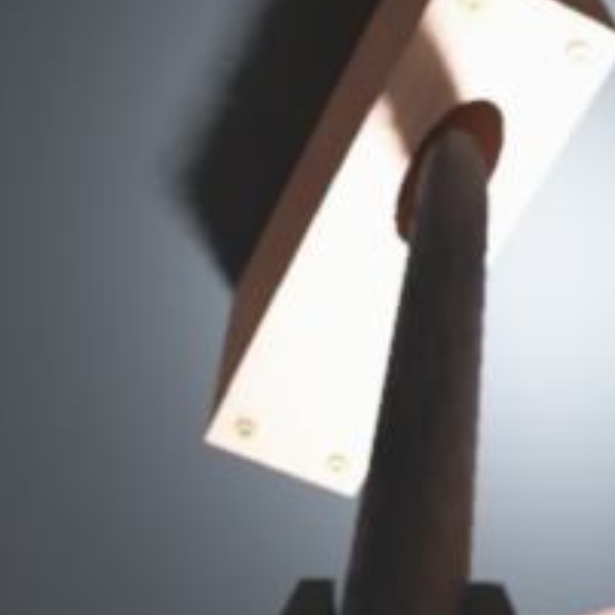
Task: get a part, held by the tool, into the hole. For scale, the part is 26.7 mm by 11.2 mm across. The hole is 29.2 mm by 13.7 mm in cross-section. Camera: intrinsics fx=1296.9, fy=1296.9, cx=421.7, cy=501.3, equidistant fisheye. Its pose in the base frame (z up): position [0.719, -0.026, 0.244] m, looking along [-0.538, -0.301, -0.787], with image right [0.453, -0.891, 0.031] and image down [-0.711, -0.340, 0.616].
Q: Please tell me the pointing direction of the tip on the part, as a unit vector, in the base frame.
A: [0.01, -0.10, -0.99]
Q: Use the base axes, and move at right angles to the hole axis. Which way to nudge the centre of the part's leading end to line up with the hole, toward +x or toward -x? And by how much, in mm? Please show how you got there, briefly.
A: Move to the right ≈ 0.0 mm, along [0.56, -0.83, 0.00]
Move away from the viewer ≈ 0.0 mm, along [-0.83, -0.56, 0.00]
x: 0.0 × 0.56 + 0.0 × -0.83 = 0.0 mm
=> 0.0 mm
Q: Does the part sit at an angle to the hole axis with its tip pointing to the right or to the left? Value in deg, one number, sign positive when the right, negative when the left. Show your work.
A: Tip at [453, 211]
50 mm back along its center line: [433, 379]
If it were straight, that would be at [475, 394]
The difference has a component of 39.5 px to the left
At about 8.56 px/mm, that's 39.5 / 8.56 = 4.6 mm
Its rear end leans asin(4.6 / 50) = 5° that way, so its tip points to the right
=> 5
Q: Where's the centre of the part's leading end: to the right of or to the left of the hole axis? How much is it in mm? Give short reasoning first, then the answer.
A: Tip at [453, 211], hole at [448, 175]
Gap along the axis ≈ 13.8 mm
Pushed straight in, it lands at [448, 175]
Its miss has a component of 0.2 px to the right
Scale that way ≈ 6.29 px/mm
Offset = 0.2 / 6.29 = 0.0 mm
=> 0.0 mm
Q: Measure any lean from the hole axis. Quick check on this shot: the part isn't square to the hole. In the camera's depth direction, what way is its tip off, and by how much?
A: Away from the camera, 3°
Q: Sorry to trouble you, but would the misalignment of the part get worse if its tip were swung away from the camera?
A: Yes
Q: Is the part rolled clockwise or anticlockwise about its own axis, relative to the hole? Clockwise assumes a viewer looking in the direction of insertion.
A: Anticlockwise
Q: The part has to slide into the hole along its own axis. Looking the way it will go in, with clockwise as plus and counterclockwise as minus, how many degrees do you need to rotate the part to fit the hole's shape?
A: +26°
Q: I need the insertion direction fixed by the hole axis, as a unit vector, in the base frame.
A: [0.00, 0.00, -1.00]
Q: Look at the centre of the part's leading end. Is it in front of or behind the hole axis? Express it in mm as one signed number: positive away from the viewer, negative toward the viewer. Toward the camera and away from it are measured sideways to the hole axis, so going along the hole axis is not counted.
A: 0.0
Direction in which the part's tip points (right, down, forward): [0.07, -0.58, 0.81]
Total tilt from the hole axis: 6 degrees
